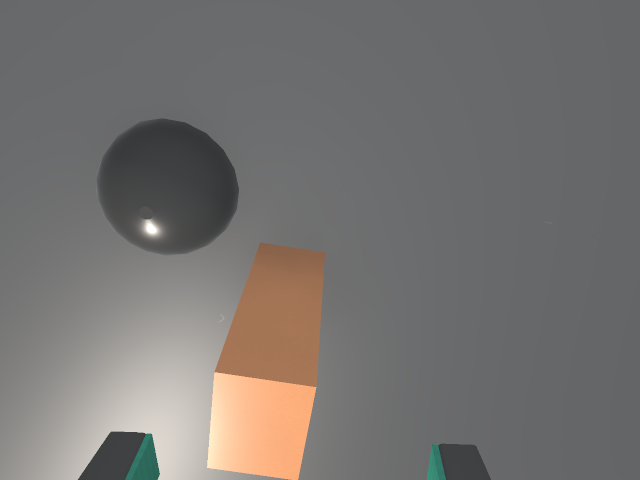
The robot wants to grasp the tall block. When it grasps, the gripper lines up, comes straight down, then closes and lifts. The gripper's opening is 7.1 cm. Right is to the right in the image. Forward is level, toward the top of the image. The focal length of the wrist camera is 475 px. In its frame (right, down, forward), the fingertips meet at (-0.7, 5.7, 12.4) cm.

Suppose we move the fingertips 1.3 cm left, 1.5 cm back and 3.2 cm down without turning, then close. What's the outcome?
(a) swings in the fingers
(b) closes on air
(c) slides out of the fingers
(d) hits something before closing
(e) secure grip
e
